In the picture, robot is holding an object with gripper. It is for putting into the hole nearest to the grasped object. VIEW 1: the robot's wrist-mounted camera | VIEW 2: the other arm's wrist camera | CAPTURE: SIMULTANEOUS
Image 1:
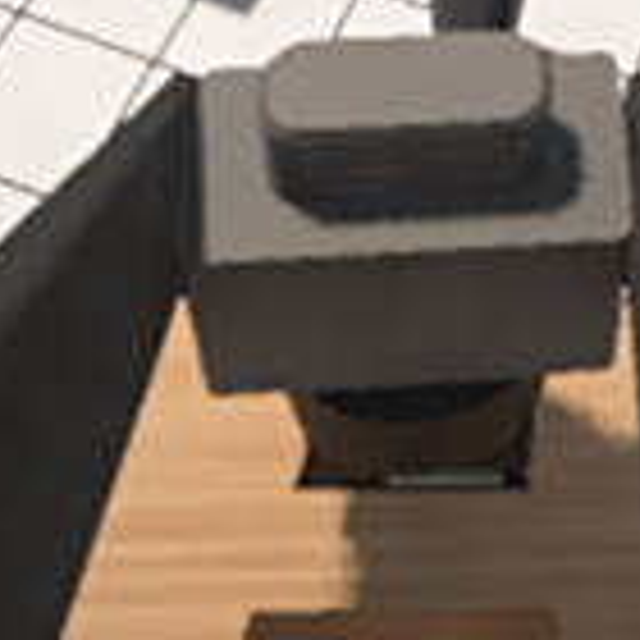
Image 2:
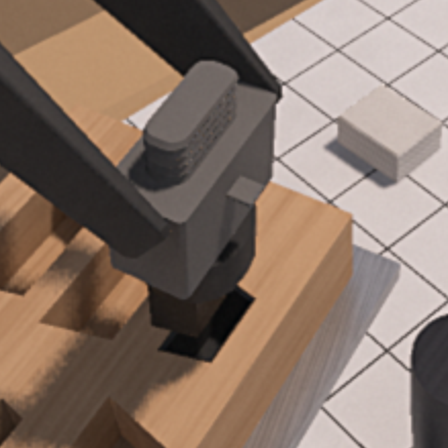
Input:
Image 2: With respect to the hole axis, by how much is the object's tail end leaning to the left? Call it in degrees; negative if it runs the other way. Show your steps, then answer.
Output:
Tip at [197, 300]
50 mm back along its center line: [192, 148]
If it were straight, that would be at [169, 147]
The difference has a component of 22.8 px to the right
At about 5.34 px/mm, that's 22.8 / 5.34 = 4.3 mm
Its tail end leans asin(4.3 / 50) = 5° that way, so its tip points to the left
Answer: -5
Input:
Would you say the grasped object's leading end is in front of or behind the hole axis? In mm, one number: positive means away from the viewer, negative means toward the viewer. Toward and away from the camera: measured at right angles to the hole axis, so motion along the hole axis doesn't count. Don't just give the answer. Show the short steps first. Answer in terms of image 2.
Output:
Image 2: tip at [197, 300], hole at [210, 319]
Image 1: tip at [423, 424], hole at [416, 426]
Let g be the gap along the axis, d the offset away from image 2's camera, and s the offset to the right in image 2
s ≈ -2.2 mm
In image 2 it looks 4.7 mm out along the axis: 0.56 g + 0.83 d + 0.01 s = 4.7
In image 1 it looks 0.2 mm out along the axis: 0.31 g - 0.59 d + 0.75 s = 0.2
Solving: g = 7.4 mm, d = 0.7 mm
Answer: 0.7
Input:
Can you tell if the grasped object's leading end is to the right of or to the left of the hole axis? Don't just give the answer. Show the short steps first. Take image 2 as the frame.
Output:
Tip at [197, 300], hole at [210, 319]
Gap along the axis ≈ 7.3 mm
Pushed straight in, it lands at [201, 318]
Its miss has a component of 9.5 px to the left
Scale that way ≈ 4.4 px/mm
Offset = 9.5 / 4.4 = 2.2 mm
Answer: left
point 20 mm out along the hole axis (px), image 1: [418, 355]
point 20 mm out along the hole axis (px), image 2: [201, 267]
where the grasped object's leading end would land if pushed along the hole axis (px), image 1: [422, 448]
